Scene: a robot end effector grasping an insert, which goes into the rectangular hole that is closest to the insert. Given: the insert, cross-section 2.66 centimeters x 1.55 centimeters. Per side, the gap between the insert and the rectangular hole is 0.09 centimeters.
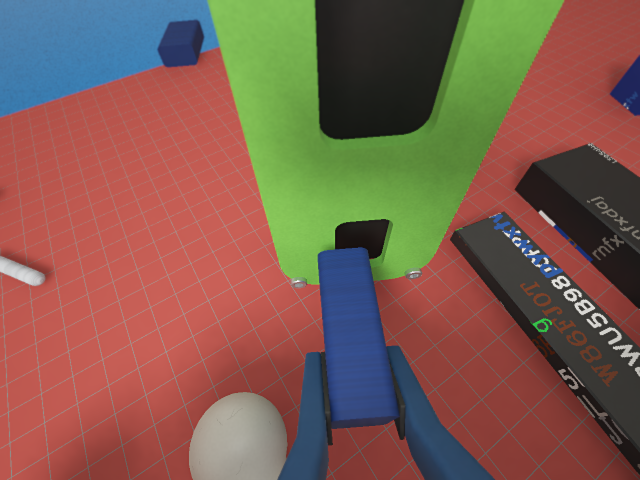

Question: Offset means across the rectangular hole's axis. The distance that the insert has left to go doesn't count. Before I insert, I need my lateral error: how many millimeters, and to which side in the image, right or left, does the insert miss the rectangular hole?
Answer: 7 mm, left
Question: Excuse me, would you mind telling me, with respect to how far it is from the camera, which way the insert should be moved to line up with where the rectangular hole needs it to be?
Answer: Nearer the camera
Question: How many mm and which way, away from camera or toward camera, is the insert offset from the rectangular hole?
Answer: 6 mm away from the camera.
